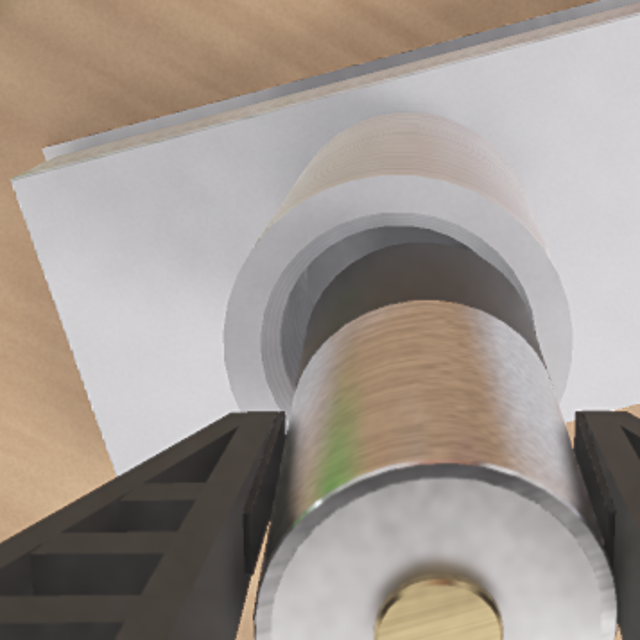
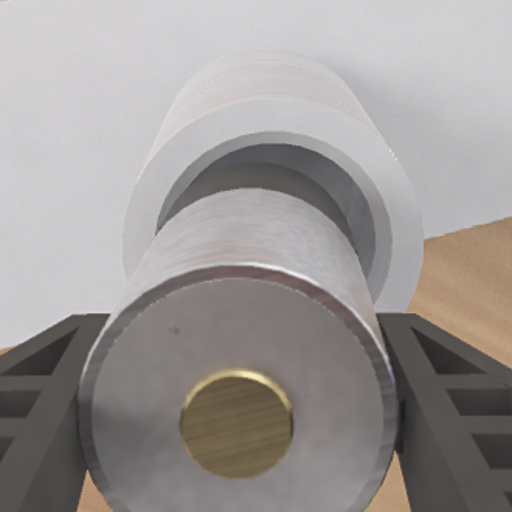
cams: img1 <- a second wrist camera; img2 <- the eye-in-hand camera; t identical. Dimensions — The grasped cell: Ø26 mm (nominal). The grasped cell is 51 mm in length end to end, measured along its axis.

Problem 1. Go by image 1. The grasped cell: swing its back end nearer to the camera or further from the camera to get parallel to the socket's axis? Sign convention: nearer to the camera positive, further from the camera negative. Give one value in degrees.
4
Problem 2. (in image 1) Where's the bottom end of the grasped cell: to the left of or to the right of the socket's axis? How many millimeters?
right, 2.4 mm
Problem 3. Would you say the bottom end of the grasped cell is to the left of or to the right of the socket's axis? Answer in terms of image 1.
right
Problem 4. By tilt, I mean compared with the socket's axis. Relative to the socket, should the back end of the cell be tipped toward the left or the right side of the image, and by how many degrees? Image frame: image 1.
Toward the left side, 2 degrees
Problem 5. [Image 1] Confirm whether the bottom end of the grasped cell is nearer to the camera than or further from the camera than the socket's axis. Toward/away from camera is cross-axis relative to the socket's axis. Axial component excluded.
nearer
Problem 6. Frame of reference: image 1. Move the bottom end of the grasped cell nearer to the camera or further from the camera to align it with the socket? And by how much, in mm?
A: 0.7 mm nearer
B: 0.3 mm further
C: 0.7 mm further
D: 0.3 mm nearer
C
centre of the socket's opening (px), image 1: [399, 346]
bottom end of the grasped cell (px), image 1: [420, 350]
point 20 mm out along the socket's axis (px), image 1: [393, 411]
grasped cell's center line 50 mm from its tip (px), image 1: [438, 626]
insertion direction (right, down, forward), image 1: [-0.04, -0.21, 0.98]
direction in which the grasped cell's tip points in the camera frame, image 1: [-0.07, -0.28, 0.96]
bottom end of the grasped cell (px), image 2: [255, 259]
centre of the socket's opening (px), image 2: [273, 247]
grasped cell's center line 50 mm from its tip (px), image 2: [237, 420]
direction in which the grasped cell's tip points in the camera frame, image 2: [0.00, -0.14, 0.99]
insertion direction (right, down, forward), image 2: [-0.04, -0.21, 0.98]
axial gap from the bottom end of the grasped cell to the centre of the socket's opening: 3.0 mm
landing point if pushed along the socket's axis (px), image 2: [255, 251]
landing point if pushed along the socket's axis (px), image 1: [420, 341]
